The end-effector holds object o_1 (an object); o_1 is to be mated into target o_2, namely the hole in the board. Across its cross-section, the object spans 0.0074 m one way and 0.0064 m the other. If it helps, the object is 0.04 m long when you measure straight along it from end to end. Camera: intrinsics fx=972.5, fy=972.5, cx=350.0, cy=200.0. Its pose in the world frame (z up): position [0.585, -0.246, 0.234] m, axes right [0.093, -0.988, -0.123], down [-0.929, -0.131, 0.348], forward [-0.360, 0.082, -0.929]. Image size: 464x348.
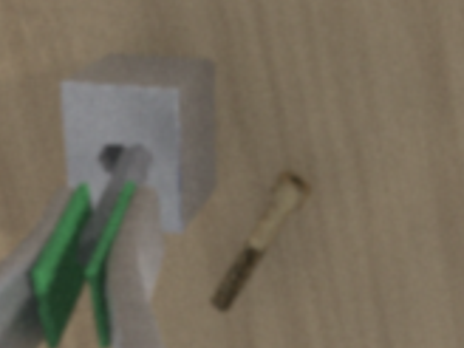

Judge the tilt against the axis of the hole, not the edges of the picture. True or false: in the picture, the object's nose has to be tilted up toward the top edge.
False

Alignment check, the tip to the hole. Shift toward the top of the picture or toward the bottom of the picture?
down

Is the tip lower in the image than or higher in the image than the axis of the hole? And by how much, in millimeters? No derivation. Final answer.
higher, 3.4 mm

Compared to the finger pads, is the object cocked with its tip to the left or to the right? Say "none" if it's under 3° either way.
none

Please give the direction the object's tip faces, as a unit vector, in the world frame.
[0.13, 0.13, -0.98]

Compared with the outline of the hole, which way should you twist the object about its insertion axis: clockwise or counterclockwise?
Twist it clockwise.

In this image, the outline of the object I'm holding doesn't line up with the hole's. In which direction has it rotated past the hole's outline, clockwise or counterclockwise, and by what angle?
Counterclockwise, 15.1°.

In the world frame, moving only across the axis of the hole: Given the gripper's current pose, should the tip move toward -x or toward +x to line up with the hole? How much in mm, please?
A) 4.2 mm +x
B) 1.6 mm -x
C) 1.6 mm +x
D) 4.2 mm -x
D

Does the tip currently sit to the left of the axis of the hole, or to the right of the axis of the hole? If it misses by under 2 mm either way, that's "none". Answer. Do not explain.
right

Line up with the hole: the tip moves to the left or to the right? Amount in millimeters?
left, 8.4 mm

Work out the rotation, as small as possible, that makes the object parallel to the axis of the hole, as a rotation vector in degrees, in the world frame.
[-8, 8, 0]
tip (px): (137, 158)
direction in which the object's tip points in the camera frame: [0.00, -0.48, 0.88]
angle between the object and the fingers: 0.0°
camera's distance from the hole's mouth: 22.8 cm
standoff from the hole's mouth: 8.4 mm
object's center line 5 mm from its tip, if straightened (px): (129, 165)
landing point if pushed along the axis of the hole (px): (149, 146)
